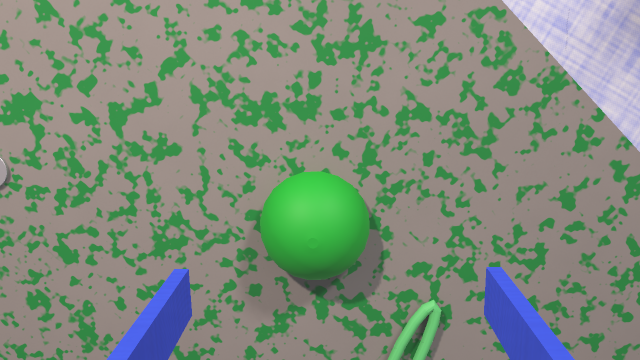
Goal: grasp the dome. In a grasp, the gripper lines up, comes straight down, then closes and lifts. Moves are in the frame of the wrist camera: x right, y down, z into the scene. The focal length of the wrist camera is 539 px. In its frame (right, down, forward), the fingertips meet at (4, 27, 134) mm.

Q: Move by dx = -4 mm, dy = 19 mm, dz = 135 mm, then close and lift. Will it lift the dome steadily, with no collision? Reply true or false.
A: false

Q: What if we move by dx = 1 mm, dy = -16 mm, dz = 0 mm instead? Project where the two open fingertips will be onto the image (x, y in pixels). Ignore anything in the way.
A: (195, 227) and (488, 225)

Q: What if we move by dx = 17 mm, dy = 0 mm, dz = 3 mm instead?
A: (260, 288) and (548, 287)

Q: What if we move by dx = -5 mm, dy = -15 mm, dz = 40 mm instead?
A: (206, 218) and (430, 216)

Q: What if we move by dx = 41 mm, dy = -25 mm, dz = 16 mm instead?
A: (352, 189) and (615, 186)

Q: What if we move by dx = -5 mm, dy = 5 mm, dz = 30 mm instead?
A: (196, 285) and (436, 284)
